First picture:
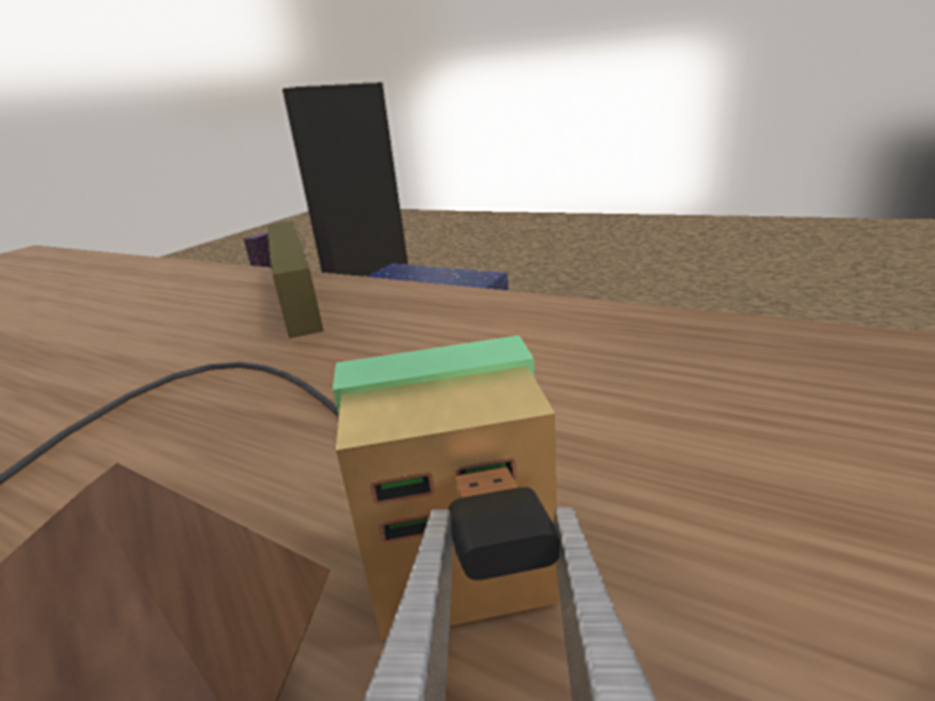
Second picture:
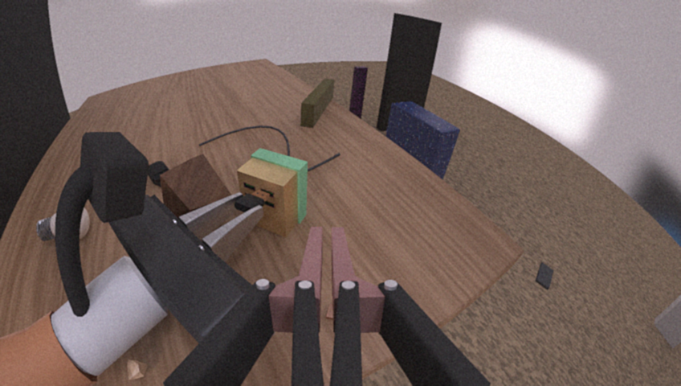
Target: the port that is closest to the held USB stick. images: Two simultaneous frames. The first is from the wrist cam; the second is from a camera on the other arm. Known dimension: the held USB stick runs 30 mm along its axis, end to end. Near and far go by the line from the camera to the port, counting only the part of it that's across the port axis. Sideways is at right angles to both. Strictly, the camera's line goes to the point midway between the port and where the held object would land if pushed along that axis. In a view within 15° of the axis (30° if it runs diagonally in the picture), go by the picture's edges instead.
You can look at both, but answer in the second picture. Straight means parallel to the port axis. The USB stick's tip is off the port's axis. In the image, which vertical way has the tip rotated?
Down
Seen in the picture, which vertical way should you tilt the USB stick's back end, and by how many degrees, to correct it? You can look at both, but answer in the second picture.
Down, 7°
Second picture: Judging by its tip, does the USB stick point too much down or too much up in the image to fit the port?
down
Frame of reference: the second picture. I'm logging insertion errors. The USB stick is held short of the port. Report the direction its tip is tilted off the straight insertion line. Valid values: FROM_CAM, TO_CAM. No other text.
FROM_CAM
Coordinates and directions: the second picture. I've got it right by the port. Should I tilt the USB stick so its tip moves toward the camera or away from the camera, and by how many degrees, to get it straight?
Tip toward the camera, 11°
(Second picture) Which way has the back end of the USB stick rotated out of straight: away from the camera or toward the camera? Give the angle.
Toward the camera, 11°
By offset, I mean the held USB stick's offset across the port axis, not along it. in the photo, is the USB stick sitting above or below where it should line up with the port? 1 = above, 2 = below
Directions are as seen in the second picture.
1
